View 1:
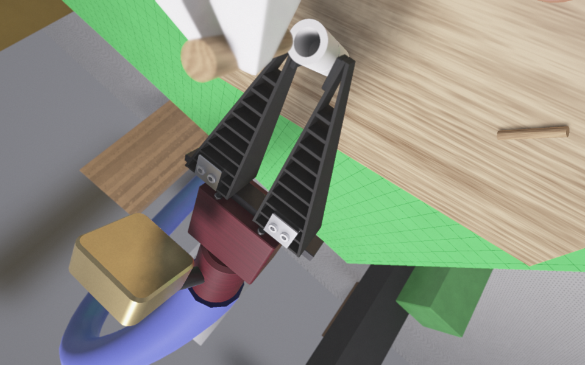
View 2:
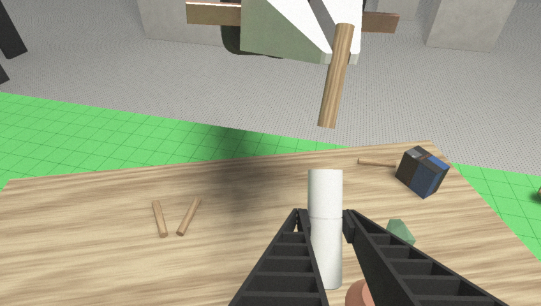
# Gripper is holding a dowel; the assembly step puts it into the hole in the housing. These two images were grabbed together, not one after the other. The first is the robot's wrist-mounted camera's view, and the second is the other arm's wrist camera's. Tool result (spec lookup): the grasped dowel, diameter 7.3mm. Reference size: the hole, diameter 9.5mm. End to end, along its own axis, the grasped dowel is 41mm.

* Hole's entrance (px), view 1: (306, 42)
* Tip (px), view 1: (281, 40)
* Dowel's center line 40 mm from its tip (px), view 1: (200, 60)
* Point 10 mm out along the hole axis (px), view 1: (297, 35)
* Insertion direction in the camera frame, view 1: [0.33, -0.22, 0.92]
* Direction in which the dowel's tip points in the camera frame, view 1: [0.34, -0.48, 0.81]
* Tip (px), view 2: (325, 127)
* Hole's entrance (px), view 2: (325, 169)
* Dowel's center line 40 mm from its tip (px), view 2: (345, 27)
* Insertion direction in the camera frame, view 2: [-0.02, 1.00, -0.08]
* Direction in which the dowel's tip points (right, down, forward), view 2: [-0.16, 0.97, 0.16]
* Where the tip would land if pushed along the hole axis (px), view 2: (325, 169)
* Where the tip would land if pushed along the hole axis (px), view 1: (300, 51)

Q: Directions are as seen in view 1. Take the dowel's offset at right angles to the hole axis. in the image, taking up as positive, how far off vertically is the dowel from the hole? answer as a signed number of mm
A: -2.7 mm

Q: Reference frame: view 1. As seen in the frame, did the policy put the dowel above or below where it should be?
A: Below

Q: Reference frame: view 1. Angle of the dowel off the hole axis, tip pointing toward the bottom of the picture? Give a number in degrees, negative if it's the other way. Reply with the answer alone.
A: -16

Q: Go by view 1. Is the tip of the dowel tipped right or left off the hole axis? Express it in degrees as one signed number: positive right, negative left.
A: +1
